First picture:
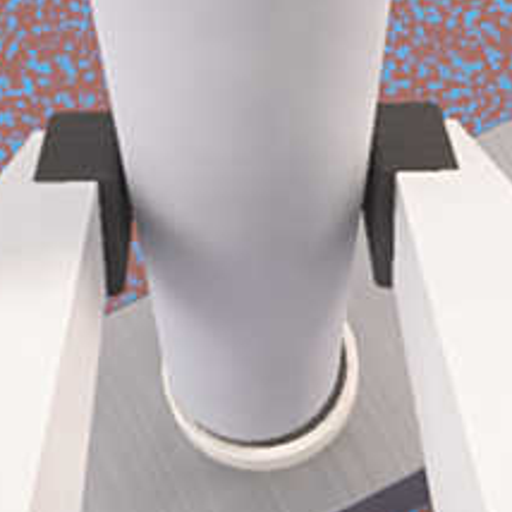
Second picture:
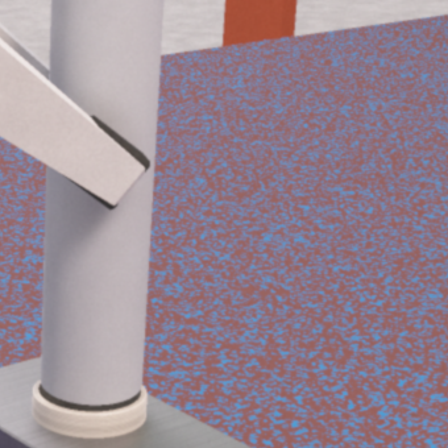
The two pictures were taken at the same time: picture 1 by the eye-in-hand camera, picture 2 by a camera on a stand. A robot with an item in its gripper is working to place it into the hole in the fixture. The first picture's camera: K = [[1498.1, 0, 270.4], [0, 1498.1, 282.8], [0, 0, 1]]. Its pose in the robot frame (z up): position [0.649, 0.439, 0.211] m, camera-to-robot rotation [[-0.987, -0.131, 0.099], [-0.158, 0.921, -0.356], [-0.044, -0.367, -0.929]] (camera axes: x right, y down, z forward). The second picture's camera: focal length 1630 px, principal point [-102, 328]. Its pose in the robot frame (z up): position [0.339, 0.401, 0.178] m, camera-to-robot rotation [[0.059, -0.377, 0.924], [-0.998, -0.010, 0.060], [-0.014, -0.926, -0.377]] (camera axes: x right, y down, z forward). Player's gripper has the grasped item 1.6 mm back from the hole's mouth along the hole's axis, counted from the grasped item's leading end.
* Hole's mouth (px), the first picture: [259, 363]
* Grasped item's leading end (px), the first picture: [252, 356]
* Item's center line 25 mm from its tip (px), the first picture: [249, 284]
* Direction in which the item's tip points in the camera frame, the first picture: [0.00, 0.37, 0.93]
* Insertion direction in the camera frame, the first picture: [0.04, 0.37, 0.93]
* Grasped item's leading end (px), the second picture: [91, 381]
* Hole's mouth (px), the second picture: [89, 390]
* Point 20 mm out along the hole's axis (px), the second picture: [92, 305]
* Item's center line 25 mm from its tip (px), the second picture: [95, 277]
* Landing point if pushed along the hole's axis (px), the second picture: [90, 388]
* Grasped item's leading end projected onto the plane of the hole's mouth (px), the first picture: [252, 360]
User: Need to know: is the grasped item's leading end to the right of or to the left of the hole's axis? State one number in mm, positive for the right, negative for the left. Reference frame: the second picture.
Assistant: 0.2
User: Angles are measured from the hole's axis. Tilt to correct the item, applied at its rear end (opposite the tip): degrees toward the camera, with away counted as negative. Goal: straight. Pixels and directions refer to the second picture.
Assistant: -3°
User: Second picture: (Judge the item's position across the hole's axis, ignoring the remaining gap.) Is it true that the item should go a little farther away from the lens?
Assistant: No
